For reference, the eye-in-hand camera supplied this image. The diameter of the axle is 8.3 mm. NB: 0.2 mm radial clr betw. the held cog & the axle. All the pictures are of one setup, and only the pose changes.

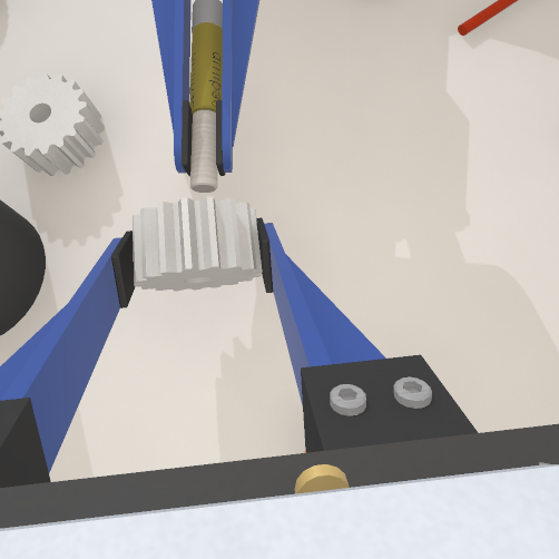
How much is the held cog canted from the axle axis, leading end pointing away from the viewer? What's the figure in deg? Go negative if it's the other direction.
+1.0
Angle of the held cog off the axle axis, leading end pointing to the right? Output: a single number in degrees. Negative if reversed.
-5.6
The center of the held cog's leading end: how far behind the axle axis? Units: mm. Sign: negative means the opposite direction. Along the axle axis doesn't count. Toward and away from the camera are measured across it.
+0.3
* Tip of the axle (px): (203, 188)

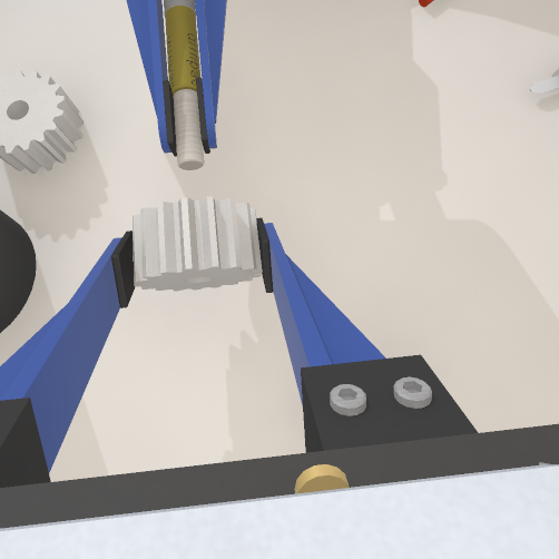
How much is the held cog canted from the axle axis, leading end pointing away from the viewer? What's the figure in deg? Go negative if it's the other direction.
0.0
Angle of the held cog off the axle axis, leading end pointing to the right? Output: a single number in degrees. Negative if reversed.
0.0
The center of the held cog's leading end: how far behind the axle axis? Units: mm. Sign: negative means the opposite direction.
0.0
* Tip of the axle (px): (191, 165)

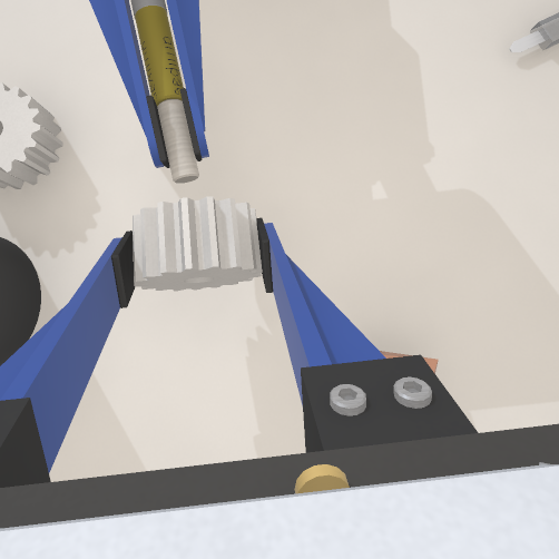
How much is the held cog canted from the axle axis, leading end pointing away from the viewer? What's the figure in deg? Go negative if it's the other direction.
+7.6
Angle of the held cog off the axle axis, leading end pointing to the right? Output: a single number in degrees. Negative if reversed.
+7.7
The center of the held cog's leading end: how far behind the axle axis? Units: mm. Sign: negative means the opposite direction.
-1.8
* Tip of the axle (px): (186, 179)
